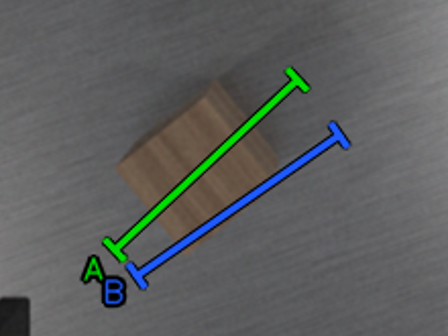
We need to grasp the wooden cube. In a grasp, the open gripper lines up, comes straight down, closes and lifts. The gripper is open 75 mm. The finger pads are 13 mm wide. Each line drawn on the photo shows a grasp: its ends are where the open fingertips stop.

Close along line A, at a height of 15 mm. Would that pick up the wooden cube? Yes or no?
Yes
